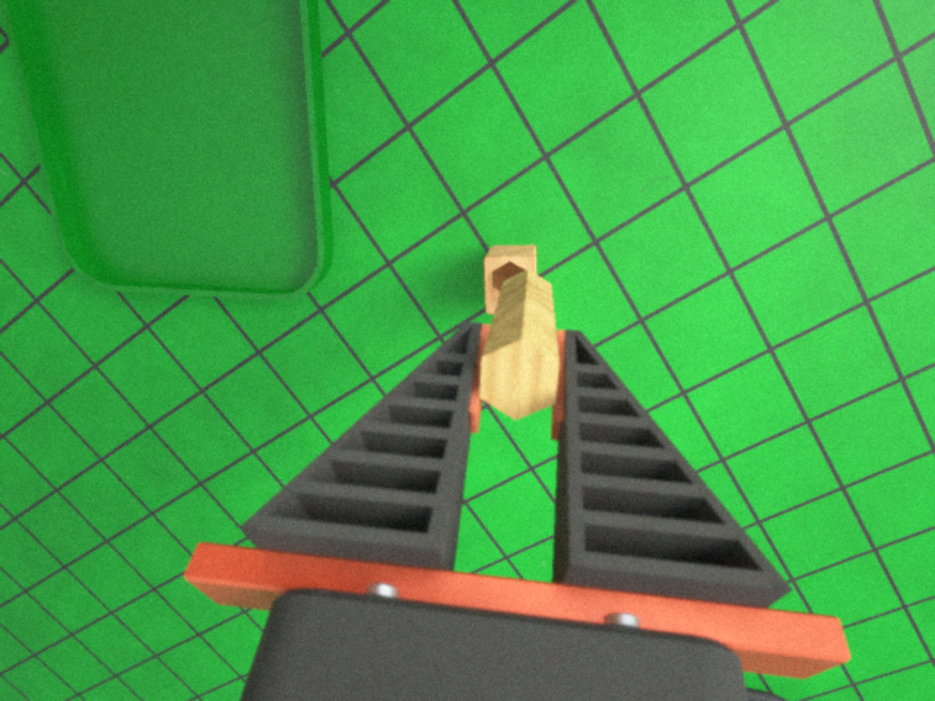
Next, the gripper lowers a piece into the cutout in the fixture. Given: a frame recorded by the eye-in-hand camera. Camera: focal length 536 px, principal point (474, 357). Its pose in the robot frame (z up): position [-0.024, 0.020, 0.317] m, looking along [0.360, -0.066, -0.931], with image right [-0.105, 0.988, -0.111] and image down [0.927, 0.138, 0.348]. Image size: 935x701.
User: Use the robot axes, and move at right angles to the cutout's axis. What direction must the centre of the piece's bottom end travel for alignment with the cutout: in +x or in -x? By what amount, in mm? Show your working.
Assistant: Move right ≈ -6.1 mm, along [-0.11, 0.99, 0.00]
Move down in the image ≈ 2.4 mm, along [0.99, 0.11, 0.00]
x: -6.1 × -0.11 + 2.4 × 0.99 = 3.0 mm
So: +x, 3.0 mm
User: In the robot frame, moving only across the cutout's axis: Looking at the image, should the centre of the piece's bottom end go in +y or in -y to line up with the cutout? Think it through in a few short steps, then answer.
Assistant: Move right ≈ -6.1 mm, along [-0.11, 0.99, 0.00]
Move down in the image ≈ 2.4 mm, along [0.99, 0.11, 0.00]
y: -6.1 × 0.99 + 2.4 × 0.11 = -5.8 mm
So: -y
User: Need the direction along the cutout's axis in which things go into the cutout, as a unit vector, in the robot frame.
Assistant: [0.00, 0.00, -1.00]
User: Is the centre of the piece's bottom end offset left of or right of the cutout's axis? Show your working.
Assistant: Tip at (526, 296), cutout at (510, 285)
Gap along the axis ≈ 24.5 mm
Pushed straight in, it lands at (527, 279)
Its miss has a component of 17.2 px right
Scale that way ≈ 2.82 px/mm
Offset = 17.2 / 2.82 = 6.1 mm
So: Right
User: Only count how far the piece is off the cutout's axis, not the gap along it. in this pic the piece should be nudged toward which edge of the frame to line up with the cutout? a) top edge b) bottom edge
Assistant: b
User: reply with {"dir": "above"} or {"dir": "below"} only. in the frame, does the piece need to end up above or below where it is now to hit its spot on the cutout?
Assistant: {"dir": "below"}
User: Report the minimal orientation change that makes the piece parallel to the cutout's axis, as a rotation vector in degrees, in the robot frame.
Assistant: [0, 0, 0]
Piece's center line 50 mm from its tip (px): (521, 349)
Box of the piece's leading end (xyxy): [501, 270, 550, 321]
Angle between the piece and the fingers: 29 degrees
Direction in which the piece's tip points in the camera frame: [0.11, -0.35, 0.93]
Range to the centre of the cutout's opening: 19.3 cm
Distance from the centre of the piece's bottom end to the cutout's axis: 6.6 mm
